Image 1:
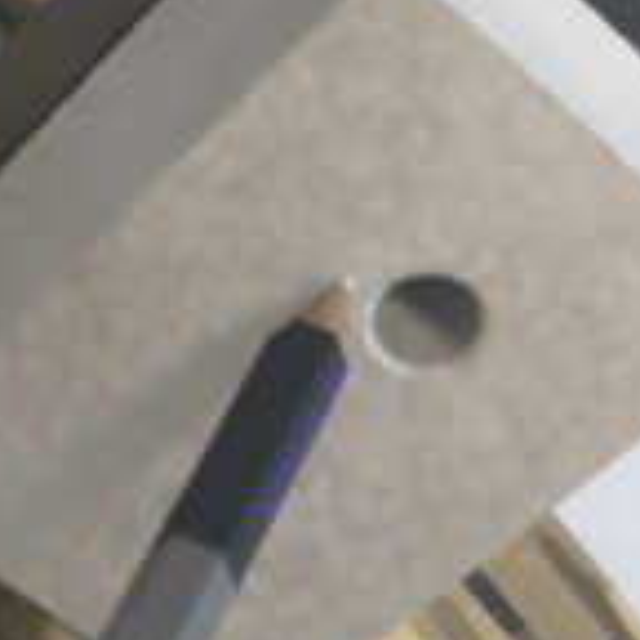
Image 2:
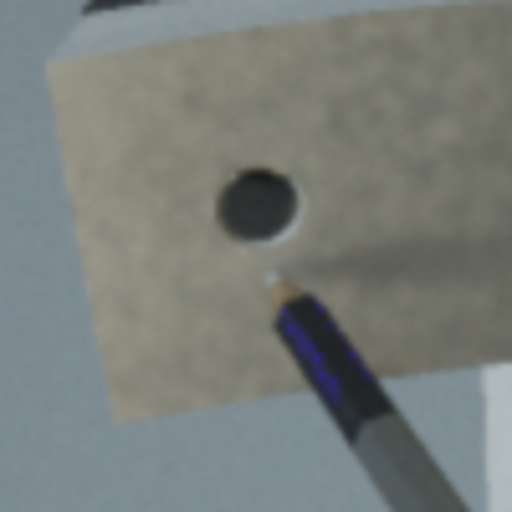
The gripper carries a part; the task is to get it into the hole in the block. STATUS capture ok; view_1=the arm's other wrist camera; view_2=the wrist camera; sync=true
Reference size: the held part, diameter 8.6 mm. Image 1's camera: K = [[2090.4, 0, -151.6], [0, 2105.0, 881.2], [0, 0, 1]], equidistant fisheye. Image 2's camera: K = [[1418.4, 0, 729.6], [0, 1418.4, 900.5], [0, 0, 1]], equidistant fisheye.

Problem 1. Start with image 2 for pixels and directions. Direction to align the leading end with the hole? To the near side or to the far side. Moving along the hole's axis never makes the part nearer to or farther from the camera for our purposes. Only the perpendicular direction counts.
Near side
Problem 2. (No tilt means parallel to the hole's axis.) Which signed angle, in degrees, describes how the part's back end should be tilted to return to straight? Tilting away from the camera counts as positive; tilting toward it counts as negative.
-10°
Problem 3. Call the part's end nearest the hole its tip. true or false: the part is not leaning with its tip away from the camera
true
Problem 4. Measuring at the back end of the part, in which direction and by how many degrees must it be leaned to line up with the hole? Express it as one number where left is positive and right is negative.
+19°
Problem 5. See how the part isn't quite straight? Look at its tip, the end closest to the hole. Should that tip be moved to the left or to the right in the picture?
Right
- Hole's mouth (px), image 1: (427, 325)
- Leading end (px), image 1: (350, 275)
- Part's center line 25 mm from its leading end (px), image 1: (268, 428)
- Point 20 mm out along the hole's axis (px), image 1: (445, 443)
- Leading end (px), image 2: (271, 275)
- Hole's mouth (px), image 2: (259, 207)
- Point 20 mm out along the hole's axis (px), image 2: (256, 250)
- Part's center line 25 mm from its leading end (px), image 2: (327, 359)
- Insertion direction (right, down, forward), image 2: [-0.26, -0.70, 0.66]
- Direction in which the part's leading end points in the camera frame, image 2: [-0.52, -0.75, 0.40]
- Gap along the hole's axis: 1 mm
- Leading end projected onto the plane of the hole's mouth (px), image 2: (271, 272)
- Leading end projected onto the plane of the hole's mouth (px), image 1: (349, 268)
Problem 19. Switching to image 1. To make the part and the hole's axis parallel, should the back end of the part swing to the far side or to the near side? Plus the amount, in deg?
1° to the near side
